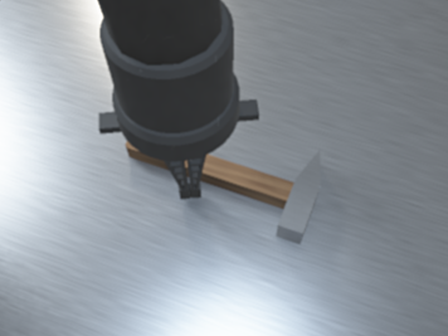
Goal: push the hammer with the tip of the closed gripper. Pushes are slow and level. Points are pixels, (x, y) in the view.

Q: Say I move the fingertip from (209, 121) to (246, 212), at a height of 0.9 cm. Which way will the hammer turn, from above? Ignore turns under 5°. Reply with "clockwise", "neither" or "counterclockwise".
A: counterclockwise
